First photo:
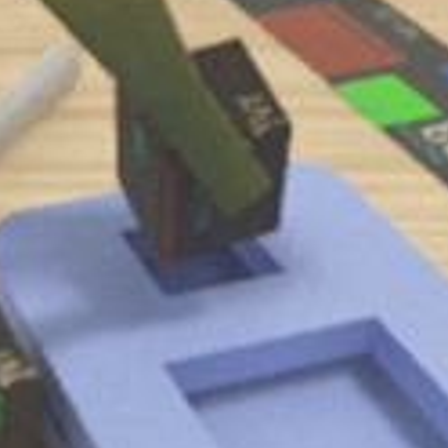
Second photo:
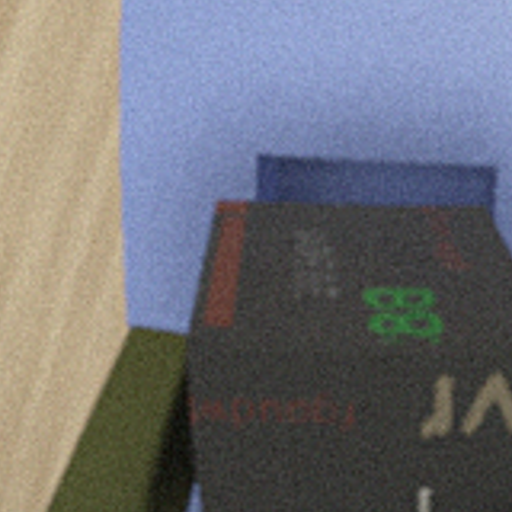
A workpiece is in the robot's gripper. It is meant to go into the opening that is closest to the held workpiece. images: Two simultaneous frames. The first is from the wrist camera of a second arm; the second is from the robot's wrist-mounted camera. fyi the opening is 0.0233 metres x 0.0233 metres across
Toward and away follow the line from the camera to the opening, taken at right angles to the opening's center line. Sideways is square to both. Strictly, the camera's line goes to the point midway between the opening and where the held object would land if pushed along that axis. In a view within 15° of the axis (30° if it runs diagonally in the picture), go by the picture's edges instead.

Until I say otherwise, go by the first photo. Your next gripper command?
Tilt the workpiece's back end 16 deg away from the camera, pivoting on its leading end. Shift the workpiece 1.4 mm right. Then slide it straight in.
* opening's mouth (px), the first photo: [200, 251]
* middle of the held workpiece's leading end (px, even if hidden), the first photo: [195, 205]
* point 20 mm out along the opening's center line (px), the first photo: [207, 152]
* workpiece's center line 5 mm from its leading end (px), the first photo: [196, 185]
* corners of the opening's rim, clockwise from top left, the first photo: [118, 231], [231, 209], [286, 272], [166, 297]
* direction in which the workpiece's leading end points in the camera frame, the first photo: [0.09, 0.53, 0.84]
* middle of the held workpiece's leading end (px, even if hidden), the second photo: [349, 321]
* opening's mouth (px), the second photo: [373, 278]
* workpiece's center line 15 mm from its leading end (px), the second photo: [362, 411]
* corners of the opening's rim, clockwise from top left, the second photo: [255, 153], [497, 165], [493, 394], [261, 377]
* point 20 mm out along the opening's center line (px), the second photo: [329, 349]
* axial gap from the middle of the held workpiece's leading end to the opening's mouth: 9.4 mm
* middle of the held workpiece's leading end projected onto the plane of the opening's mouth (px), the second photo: [368, 290]
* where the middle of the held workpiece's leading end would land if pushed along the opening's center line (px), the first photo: [192, 251]
